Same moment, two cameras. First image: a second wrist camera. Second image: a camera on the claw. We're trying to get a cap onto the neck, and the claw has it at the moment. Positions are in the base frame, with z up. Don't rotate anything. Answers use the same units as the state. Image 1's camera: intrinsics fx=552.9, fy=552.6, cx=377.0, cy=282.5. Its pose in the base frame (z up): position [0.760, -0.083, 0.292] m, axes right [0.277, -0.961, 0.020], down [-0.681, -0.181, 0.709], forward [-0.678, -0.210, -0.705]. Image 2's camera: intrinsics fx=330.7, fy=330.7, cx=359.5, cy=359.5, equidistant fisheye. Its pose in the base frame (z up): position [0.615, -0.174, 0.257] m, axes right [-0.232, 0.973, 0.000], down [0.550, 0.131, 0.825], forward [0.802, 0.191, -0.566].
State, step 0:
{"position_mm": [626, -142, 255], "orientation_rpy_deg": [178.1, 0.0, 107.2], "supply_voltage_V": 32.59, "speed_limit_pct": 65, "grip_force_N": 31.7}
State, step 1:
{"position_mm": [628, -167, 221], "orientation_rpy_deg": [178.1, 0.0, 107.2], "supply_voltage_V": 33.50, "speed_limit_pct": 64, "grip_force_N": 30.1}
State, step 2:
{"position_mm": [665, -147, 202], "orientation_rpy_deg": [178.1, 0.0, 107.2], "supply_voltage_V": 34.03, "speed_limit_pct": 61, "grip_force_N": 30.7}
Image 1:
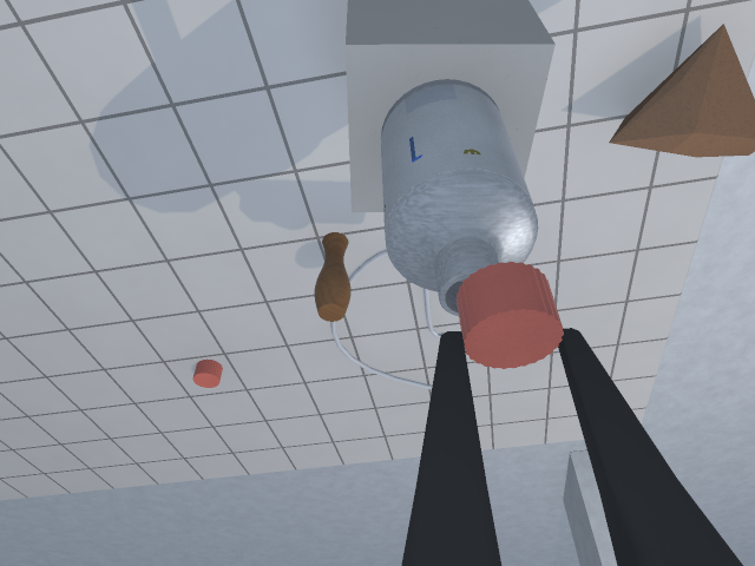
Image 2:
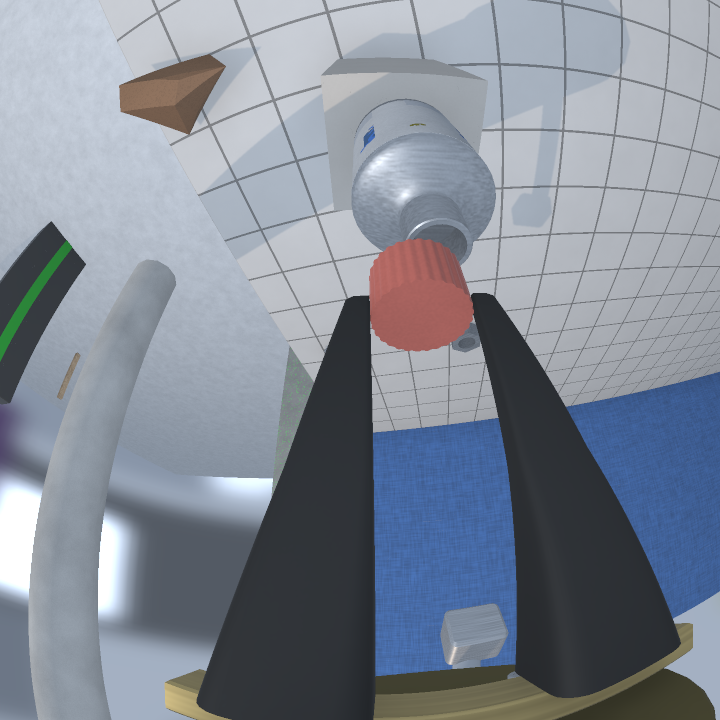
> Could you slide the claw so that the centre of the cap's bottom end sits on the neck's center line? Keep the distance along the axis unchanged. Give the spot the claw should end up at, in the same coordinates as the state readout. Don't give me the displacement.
[657, -142, 202]
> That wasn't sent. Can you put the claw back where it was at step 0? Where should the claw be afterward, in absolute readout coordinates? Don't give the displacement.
[626, -142, 255]
